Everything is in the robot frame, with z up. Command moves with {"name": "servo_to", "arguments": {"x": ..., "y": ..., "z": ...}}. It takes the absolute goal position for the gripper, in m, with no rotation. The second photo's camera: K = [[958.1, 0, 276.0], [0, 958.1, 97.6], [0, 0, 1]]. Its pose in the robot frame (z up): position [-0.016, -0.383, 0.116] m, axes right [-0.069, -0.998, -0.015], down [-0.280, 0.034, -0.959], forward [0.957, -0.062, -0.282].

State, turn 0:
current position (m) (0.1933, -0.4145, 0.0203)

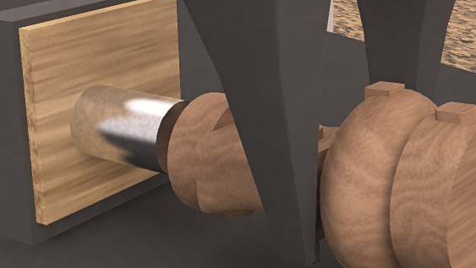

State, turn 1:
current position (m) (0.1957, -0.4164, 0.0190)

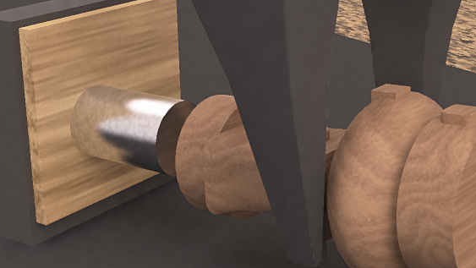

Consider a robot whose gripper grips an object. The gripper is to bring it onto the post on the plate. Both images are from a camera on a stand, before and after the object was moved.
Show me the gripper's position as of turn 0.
(0.1933, -0.4145, 0.0203)
